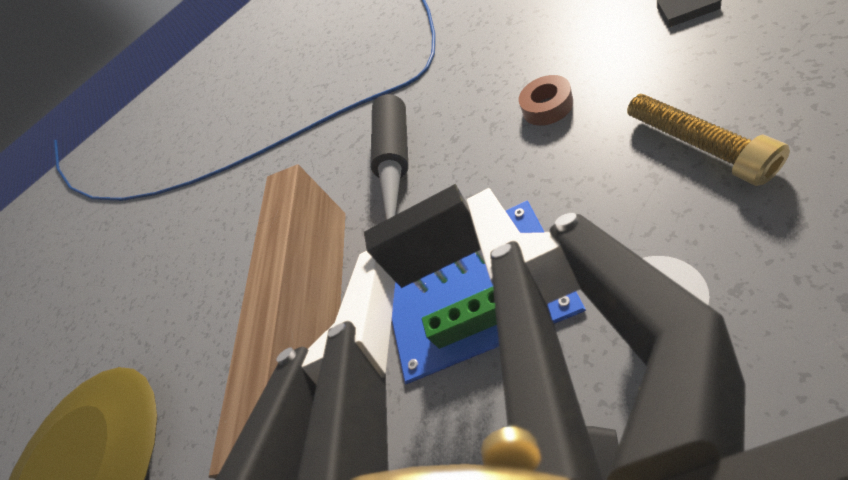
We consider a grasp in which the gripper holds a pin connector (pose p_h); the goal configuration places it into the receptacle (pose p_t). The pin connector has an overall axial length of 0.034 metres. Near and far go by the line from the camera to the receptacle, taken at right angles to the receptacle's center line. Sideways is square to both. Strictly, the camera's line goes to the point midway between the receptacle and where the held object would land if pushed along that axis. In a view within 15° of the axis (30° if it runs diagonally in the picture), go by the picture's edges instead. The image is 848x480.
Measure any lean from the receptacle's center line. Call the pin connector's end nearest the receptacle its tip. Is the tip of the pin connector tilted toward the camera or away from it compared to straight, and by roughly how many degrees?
Toward the camera, 5°
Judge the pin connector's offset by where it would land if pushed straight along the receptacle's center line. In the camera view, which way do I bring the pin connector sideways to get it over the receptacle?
To the left
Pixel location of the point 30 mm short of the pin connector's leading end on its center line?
(416, 224)
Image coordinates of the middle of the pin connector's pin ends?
(454, 275)
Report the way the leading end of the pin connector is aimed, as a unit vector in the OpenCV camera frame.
[0.44, 0.57, 0.69]
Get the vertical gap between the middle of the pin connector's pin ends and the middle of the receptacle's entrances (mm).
10.8 mm
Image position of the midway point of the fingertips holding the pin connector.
(430, 237)
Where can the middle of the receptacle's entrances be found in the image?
(463, 310)
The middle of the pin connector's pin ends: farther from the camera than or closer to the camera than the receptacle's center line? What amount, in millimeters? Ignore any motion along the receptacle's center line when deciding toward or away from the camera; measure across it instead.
farther, 7.2 mm
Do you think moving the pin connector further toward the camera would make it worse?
No
